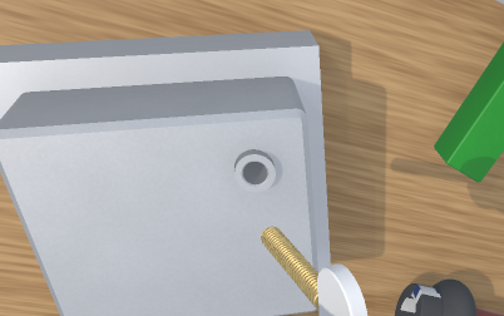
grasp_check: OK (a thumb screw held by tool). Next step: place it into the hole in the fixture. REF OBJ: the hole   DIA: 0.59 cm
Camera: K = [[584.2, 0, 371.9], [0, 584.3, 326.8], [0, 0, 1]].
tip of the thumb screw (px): (270, 236)
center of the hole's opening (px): (255, 173)
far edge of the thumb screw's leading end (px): (272, 245)
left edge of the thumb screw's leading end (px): (260, 238)
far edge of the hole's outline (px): (257, 185)
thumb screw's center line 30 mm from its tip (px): (329, 304)
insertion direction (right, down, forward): [-0.21, -0.61, 0.77]
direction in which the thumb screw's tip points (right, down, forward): [-0.49, -0.54, 0.68]
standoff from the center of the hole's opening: 19.6 mm
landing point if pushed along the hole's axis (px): (264, 197)
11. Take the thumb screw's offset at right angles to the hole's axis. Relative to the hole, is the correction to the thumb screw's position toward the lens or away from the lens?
Toward the lens
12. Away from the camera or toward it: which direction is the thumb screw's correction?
Toward the camera.
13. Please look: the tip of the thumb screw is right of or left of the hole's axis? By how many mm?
right, 1.4 mm
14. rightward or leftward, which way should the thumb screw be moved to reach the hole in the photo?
leftward
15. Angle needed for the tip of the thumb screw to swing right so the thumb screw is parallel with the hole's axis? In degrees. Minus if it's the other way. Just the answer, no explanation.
17
